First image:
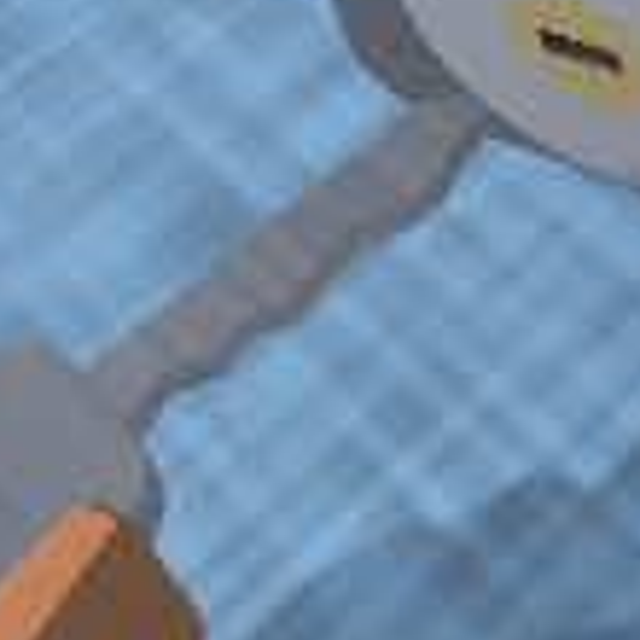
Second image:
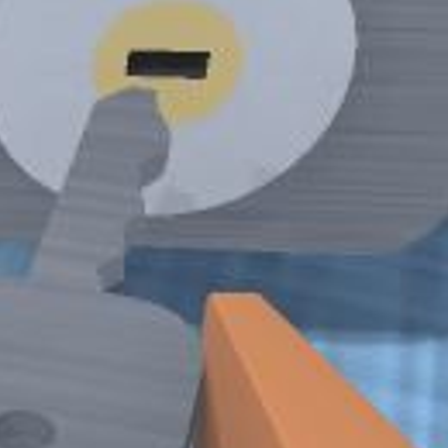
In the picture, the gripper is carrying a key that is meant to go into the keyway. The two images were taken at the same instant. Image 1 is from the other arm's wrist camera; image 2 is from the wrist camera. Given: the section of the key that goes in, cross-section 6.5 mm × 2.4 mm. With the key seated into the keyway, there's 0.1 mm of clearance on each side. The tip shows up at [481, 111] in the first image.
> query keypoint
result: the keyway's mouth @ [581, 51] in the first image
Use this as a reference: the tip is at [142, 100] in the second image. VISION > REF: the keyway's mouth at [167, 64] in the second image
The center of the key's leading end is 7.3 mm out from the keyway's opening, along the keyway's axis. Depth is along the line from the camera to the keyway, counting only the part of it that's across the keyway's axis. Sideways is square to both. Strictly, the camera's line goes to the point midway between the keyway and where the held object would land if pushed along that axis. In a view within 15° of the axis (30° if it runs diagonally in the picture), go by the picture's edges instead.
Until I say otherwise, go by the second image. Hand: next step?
Tilt the key's back end 17.4° to the right and 7.5° further from the camera, pivoting on its tip. Twist it 4.8° clockwise, as seen from its back end. Move the key 2.8 mm to the right and 2.1 mm further from the camera. Then guide it straight in.
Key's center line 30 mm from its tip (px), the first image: [80, 437]
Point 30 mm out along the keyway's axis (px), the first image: [321, 431]
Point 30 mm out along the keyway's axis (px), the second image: [241, 289]
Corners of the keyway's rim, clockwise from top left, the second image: [129, 48], [210, 52], [205, 79], [124, 75]
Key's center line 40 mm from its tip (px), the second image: [31, 422]
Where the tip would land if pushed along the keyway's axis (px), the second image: [128, 53]
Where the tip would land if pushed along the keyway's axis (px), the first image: [538, 30]
